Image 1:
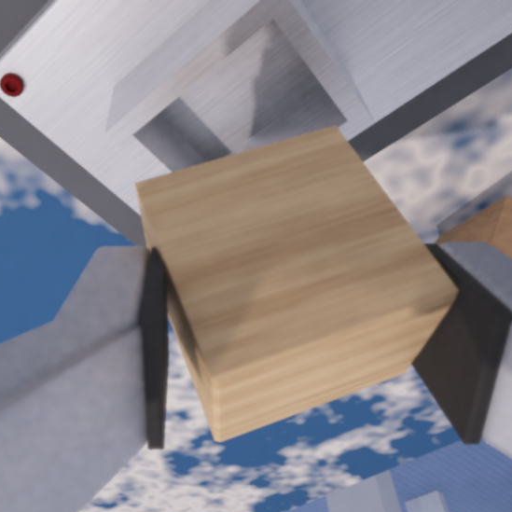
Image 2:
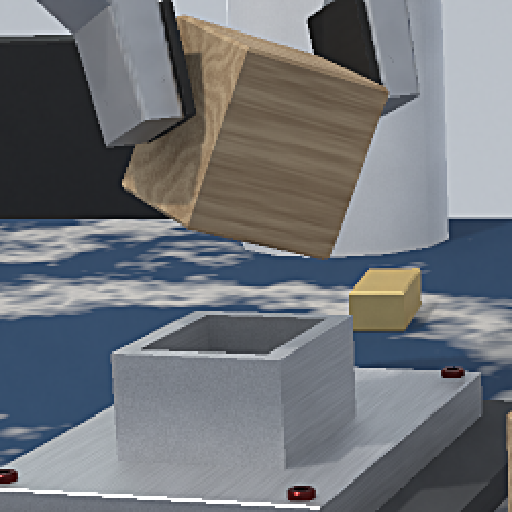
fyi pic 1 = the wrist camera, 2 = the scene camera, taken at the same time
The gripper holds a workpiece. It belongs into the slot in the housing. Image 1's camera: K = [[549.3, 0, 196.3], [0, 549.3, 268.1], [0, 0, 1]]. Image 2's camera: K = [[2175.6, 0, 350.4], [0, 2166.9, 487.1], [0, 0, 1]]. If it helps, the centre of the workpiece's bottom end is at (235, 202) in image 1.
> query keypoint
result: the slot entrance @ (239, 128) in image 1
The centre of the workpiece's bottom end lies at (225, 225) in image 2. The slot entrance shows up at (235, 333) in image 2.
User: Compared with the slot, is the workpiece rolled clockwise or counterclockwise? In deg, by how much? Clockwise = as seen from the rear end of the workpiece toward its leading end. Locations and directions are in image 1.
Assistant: clockwise, 36 deg
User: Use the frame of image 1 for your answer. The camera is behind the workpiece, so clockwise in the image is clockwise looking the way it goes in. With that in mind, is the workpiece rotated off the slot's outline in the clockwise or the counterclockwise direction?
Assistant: It's rotated off in the clockwise direction.
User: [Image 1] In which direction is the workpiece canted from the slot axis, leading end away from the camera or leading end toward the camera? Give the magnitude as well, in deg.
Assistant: toward, 14 deg
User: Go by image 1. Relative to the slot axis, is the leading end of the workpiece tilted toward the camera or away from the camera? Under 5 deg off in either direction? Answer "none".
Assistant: toward
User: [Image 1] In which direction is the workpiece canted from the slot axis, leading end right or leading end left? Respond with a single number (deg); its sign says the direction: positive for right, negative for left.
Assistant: -16
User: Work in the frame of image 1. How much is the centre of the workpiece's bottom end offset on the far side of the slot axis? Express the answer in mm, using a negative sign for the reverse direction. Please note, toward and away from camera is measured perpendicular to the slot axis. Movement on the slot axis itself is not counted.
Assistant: 1.9
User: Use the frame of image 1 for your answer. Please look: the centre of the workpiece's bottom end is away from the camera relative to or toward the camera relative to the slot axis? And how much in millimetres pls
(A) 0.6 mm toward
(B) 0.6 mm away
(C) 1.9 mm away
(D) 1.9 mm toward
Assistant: C
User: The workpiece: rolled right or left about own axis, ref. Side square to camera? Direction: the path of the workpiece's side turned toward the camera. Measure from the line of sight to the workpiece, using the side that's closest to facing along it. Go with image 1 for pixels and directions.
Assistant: right
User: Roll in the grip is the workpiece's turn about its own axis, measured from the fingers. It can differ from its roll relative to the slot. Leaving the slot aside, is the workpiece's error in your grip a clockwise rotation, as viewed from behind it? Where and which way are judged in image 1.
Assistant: No
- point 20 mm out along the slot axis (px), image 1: (247, 182)
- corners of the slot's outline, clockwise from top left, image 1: (132, 135), (273, 18), (348, 120), (213, 211)
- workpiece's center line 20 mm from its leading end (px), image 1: (279, 288)
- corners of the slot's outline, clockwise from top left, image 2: (138, 349), (206, 314), (327, 318), (267, 354)
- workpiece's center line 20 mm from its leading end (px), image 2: (257, 131)
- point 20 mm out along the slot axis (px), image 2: (231, 238)
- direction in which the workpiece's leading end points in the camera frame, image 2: [-0.34, 0.91, 0.25]
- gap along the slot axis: 23.2 mm
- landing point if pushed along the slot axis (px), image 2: (230, 337)
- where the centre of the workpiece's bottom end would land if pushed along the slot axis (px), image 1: (227, 137)
